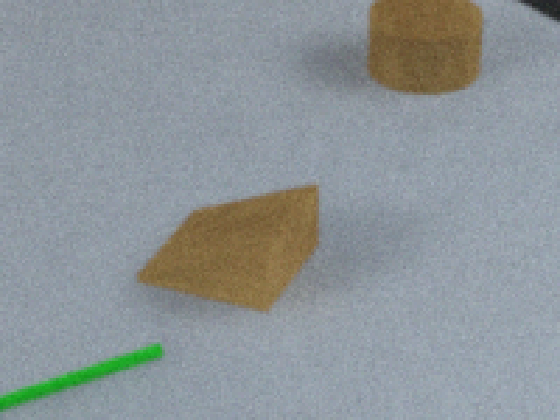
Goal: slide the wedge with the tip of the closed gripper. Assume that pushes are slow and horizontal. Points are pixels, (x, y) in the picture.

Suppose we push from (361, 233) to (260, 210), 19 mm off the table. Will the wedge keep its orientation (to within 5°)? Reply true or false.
false

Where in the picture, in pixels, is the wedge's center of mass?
(245, 246)
